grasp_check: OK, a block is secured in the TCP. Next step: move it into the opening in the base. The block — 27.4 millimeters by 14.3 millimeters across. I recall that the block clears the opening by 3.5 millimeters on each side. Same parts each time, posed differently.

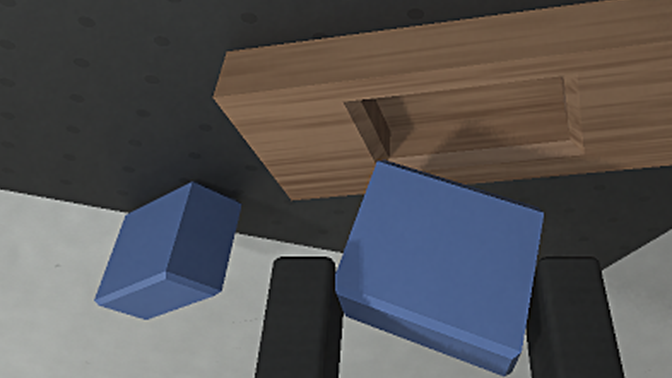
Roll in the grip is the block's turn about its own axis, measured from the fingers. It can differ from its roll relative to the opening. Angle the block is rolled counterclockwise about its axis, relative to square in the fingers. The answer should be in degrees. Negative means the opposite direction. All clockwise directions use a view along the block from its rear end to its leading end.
1.3
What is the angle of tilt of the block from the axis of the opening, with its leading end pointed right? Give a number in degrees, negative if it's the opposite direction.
17.3
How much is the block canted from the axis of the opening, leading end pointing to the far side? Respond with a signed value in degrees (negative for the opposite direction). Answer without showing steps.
-2.7
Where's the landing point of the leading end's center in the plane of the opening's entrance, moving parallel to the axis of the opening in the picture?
[455, 146]

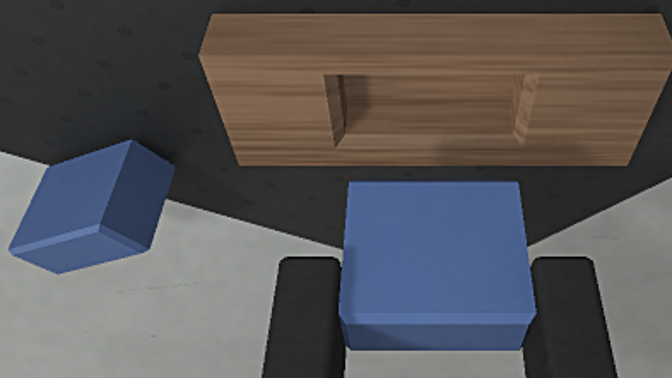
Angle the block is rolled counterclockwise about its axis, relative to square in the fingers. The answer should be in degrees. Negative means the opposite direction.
0.0
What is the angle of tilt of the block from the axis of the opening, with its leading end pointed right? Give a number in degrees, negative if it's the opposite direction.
0.0
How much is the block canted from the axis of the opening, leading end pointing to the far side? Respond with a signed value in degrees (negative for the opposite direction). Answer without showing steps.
0.0
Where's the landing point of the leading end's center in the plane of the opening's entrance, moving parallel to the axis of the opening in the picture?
[430, 114]

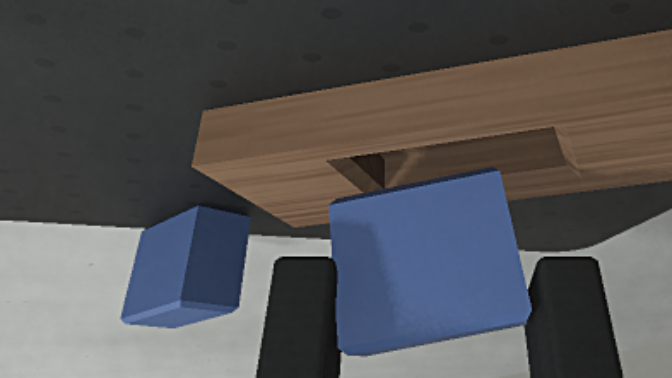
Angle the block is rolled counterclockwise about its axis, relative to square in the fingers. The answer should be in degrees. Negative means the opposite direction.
8.7
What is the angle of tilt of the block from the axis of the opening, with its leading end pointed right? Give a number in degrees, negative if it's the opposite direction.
-6.9
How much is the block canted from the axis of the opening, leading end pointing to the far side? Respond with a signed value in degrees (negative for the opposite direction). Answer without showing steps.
-4.3
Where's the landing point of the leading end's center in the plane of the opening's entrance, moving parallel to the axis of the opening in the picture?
[418, 173]

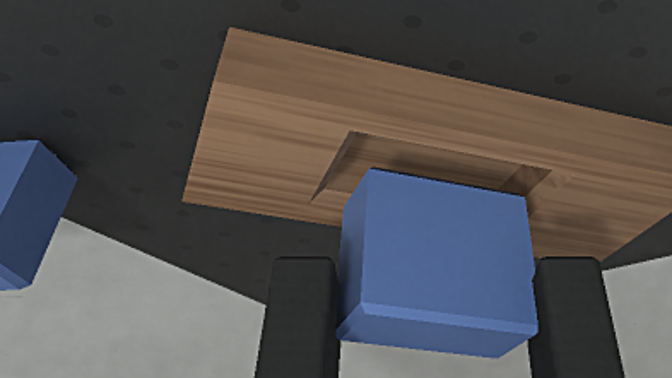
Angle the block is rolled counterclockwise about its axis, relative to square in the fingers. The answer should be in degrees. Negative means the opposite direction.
-20.3
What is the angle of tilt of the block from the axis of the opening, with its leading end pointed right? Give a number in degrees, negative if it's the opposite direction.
0.1
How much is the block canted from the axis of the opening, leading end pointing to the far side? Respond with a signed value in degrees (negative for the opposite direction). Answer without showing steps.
0.0
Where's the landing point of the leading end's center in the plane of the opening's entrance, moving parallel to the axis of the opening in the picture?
[432, 195]

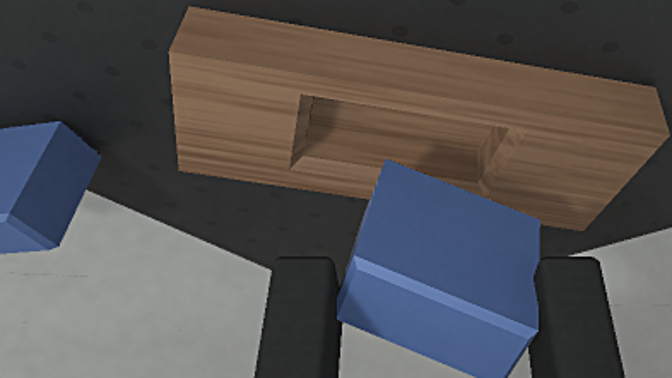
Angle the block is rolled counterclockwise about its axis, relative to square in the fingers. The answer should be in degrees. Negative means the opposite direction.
-17.1
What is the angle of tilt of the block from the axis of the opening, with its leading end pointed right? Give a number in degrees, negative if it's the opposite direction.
8.9
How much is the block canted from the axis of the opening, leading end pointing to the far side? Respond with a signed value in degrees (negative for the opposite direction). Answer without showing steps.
16.8
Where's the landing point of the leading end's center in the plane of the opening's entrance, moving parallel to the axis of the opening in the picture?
[449, 169]

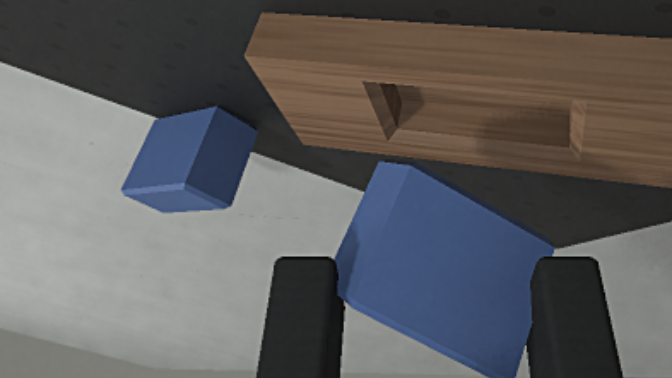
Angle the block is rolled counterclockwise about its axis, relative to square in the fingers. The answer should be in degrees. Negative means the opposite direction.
-24.7
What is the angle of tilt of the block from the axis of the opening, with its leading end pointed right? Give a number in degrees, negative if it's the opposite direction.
15.2
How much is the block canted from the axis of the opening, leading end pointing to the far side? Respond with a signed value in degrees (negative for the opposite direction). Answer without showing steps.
-11.1
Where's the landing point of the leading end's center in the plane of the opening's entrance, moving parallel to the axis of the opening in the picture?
[475, 113]

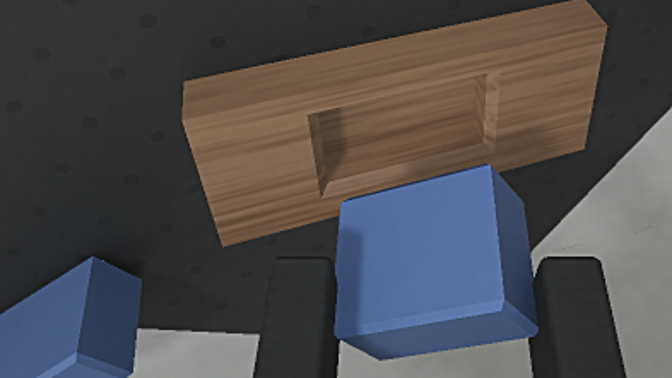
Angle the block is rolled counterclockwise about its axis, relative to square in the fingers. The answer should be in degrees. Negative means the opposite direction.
27.7
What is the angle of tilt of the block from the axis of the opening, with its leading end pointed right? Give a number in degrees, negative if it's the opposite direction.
17.4
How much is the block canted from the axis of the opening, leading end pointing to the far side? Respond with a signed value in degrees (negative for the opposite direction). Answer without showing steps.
-6.2
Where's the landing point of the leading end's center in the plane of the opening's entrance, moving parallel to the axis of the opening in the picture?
[403, 114]

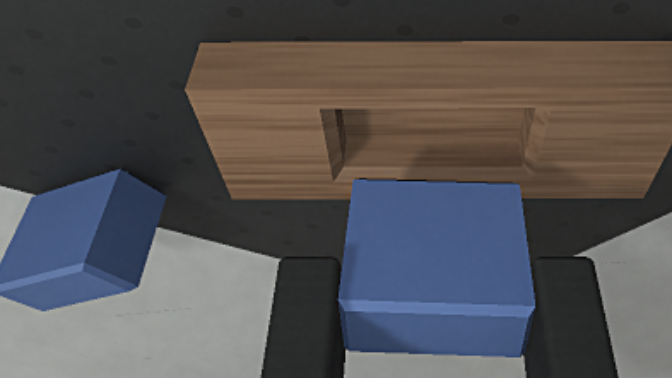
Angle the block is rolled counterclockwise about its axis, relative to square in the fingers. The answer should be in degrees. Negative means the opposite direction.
-0.1
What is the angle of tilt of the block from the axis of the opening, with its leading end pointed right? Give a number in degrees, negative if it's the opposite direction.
1.4
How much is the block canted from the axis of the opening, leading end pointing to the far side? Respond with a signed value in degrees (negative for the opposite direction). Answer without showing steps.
7.9
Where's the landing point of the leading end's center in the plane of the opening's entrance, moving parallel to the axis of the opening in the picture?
[433, 158]
